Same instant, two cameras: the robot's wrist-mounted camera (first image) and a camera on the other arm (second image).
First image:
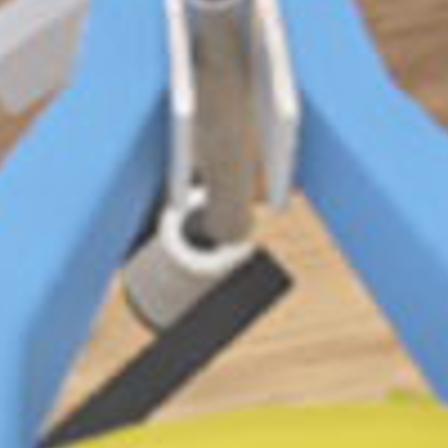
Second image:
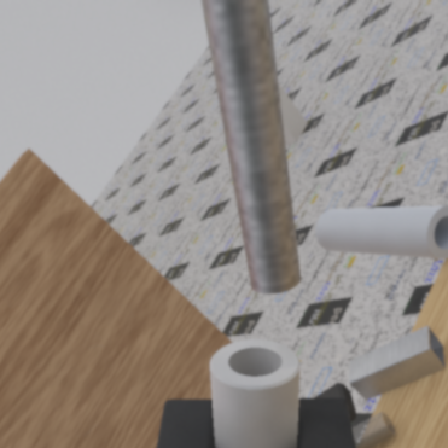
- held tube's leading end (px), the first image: (230, 223)
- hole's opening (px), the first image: (204, 229)
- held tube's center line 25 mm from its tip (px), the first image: (227, 176)
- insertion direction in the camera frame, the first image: [0.00, 0.27, 0.96]
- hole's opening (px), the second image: (255, 361)
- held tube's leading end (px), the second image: (275, 281)
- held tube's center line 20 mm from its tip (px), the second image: (256, 144)
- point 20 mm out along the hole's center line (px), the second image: (254, 244)
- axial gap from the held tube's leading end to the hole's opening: 13 mm
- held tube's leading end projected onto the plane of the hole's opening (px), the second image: (274, 356)
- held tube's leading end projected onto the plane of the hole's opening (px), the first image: (223, 237)
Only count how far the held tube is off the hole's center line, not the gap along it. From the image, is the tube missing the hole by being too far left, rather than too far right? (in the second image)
No
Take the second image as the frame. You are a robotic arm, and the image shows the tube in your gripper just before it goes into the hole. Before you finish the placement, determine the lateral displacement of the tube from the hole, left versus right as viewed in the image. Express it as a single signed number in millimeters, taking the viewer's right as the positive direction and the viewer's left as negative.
+3 mm
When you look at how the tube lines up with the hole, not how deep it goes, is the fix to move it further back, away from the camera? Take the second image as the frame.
No
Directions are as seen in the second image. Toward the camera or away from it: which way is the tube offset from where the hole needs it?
Away
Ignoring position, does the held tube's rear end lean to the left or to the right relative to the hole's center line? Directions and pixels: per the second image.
left
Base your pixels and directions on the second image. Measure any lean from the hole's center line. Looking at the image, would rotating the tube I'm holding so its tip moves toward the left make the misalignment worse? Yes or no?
No
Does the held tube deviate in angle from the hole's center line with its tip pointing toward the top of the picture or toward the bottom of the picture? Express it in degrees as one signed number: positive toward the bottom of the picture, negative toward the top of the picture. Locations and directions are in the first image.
6
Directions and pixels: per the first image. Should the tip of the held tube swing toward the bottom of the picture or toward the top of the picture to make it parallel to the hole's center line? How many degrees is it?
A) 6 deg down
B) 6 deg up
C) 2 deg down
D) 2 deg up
B
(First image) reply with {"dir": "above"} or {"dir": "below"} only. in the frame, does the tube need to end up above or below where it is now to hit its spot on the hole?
{"dir": "above"}
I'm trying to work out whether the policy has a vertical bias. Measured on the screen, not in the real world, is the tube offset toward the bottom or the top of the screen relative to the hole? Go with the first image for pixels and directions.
Bottom
